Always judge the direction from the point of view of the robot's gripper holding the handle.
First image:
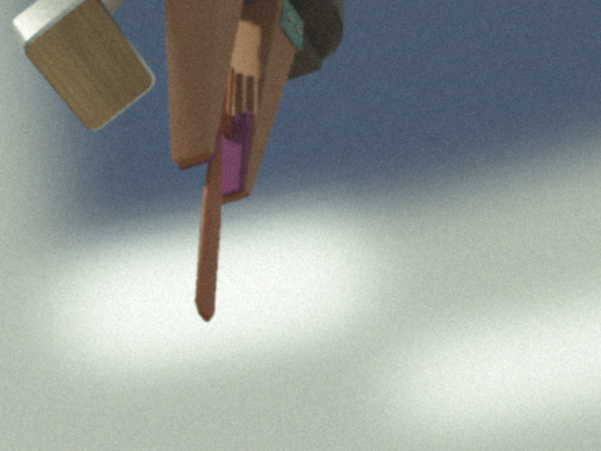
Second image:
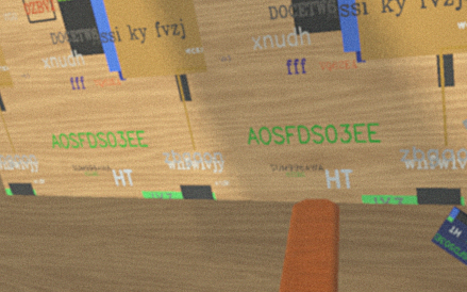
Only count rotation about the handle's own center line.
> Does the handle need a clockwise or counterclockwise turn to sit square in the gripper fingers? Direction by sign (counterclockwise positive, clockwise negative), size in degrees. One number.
-6
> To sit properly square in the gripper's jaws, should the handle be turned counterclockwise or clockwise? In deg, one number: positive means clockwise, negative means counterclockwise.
+6
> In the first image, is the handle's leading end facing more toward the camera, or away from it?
toward
